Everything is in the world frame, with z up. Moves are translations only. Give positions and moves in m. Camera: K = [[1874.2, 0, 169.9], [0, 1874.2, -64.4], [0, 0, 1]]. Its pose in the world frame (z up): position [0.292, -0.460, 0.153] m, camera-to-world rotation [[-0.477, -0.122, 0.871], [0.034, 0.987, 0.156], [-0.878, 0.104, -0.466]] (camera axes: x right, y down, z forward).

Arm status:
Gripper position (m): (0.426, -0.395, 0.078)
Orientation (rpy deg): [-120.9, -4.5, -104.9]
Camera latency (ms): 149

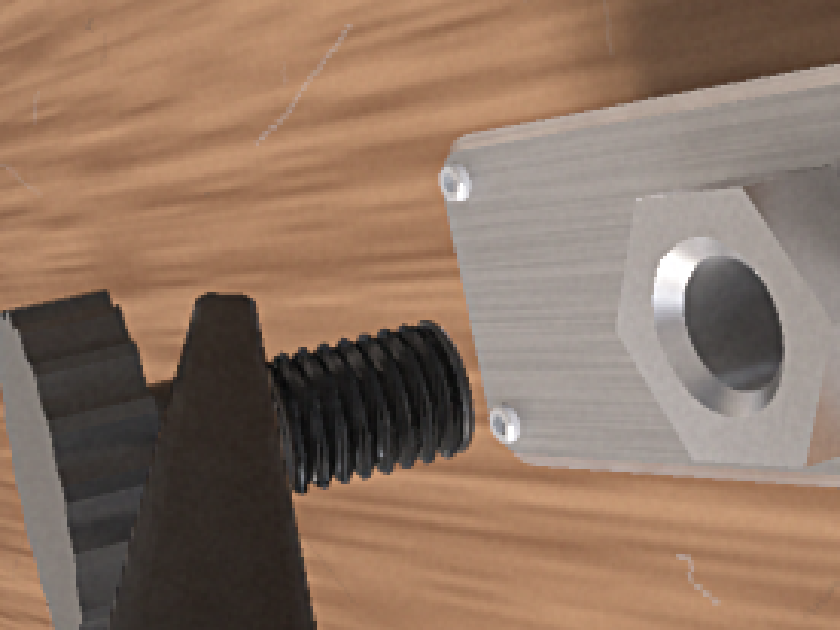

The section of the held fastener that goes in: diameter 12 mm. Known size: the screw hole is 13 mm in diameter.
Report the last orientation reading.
[-120.9, -4.5, -104.9]

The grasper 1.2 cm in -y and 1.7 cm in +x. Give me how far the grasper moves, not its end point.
(0.017, -0.012, 0.000)

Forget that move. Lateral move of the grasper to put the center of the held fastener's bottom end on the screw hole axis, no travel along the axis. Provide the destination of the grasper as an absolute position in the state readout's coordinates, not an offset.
(0.426, -0.393, 0.078)
